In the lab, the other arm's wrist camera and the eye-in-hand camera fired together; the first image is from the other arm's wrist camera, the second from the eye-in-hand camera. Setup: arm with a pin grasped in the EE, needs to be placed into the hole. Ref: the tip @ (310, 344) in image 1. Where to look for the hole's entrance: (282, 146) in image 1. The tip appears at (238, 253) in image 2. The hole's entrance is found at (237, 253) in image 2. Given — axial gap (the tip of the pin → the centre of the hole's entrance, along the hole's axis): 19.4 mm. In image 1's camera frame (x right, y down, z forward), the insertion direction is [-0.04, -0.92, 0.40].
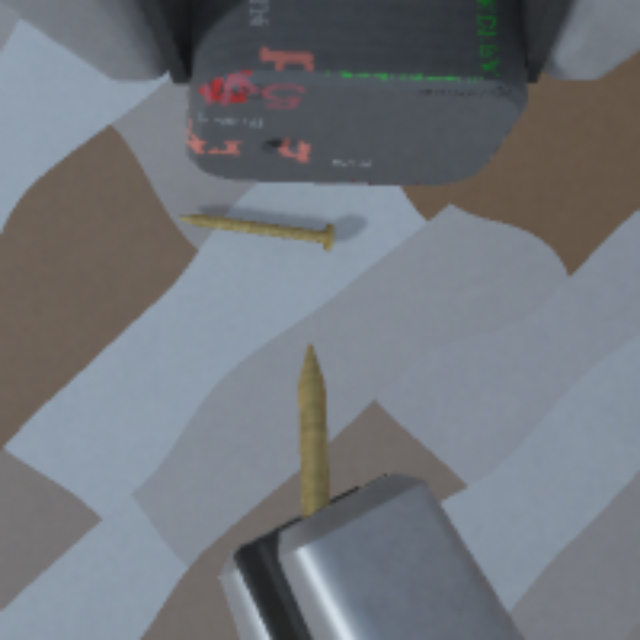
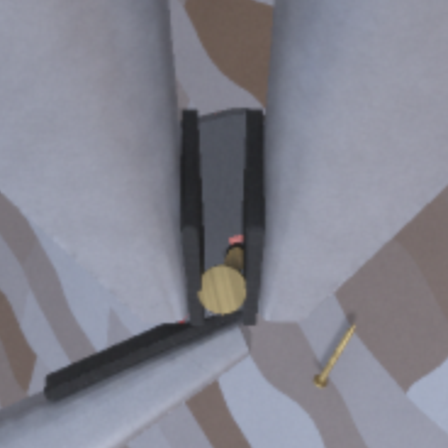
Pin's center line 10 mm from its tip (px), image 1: (314, 450)
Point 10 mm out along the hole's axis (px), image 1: (283, 244)
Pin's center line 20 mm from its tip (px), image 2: (229, 274)
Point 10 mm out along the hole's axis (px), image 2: (237, 261)
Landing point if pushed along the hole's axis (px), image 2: (236, 237)
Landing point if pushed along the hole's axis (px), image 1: (307, 149)
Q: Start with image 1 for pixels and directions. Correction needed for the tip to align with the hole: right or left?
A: Left
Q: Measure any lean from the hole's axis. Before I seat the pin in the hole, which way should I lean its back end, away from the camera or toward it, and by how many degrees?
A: Away from the camera, by 4 degrees.
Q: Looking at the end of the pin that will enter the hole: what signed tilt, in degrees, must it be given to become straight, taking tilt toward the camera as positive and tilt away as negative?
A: 4°
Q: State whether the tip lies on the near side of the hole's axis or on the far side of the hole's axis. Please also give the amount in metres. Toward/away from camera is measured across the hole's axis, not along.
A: 0.001 m to the far side
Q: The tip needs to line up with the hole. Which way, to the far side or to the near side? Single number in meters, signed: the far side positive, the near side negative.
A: -0.001
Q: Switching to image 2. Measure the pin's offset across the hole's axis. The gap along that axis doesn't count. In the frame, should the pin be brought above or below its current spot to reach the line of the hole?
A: Below
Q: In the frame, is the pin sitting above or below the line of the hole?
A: Above
